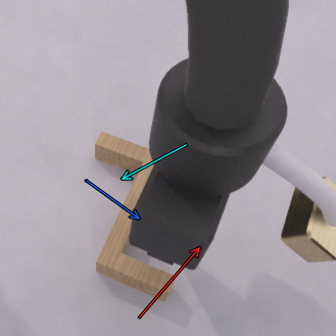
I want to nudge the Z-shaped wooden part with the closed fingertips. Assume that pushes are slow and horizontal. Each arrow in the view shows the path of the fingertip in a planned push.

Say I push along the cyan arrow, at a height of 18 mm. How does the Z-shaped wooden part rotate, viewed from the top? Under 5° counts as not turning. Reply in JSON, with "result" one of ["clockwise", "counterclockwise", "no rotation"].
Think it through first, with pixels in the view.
The push goes from [186, 144] to [122, 178].
In the view, it goes mostly left.
The center of mass is at [131, 211].
The push's line passes above the center of mass.
Pushing left, above the center of mass, turns it counterclockwise.
Answer: {"result": "counterclockwise"}
